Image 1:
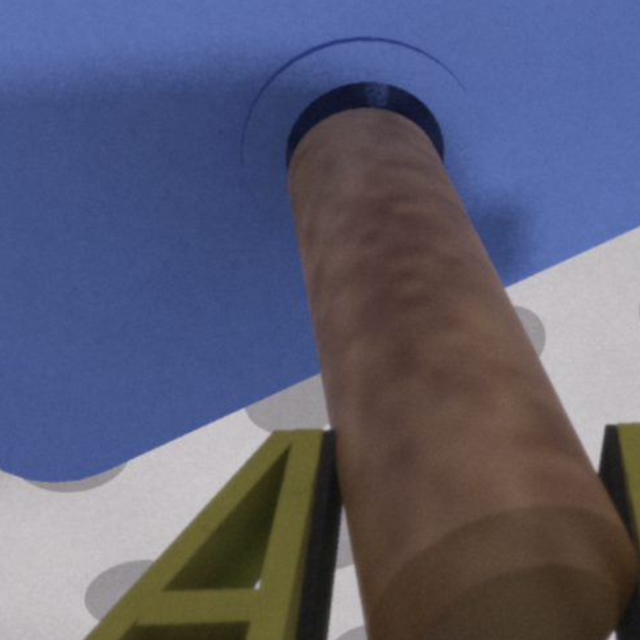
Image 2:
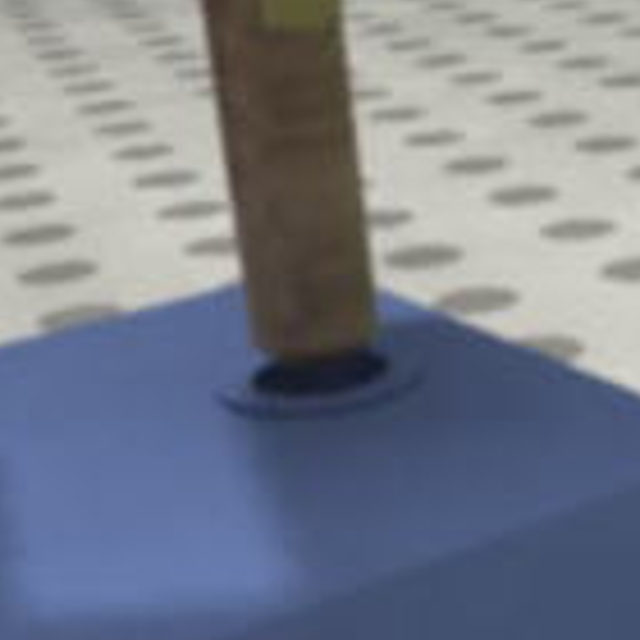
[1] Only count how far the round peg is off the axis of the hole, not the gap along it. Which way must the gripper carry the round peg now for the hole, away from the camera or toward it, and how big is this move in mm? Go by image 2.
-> Away from the camera, 0.9 mm.
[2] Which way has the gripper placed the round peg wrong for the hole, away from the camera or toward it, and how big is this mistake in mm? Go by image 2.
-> Toward the camera, 0.9 mm.
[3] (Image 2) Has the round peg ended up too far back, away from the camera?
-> No
